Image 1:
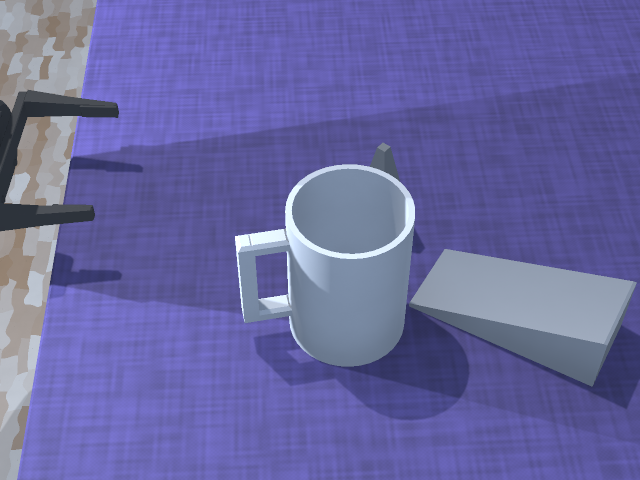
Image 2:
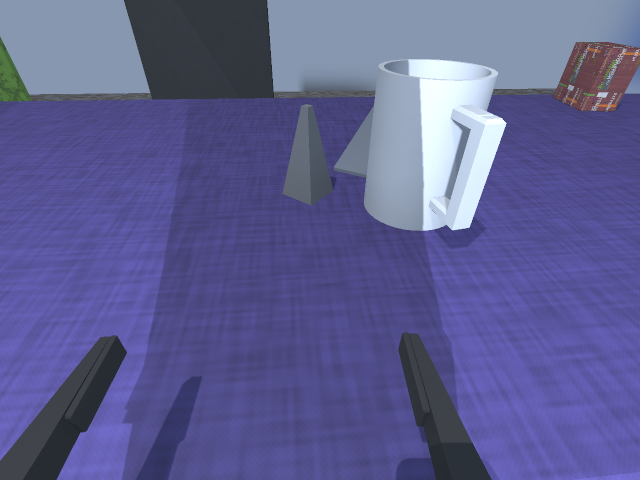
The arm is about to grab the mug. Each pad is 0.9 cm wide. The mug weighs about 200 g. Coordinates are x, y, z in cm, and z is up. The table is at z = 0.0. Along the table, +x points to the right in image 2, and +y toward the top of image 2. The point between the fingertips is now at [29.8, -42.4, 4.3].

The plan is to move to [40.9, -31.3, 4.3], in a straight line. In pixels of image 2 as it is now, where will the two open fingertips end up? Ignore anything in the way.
[401, 183] and [548, 183]

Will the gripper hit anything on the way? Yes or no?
No

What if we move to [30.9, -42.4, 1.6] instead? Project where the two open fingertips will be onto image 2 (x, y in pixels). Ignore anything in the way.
[177, 386] and [417, 382]

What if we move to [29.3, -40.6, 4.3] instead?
[132, 301] and [376, 299]

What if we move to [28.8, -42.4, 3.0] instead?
[107, 365] and [365, 362]

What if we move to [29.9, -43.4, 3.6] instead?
[117, 382] and [405, 378]

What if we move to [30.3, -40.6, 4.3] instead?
[160, 302] and [404, 300]

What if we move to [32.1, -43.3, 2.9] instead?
[195, 393] and [467, 390]
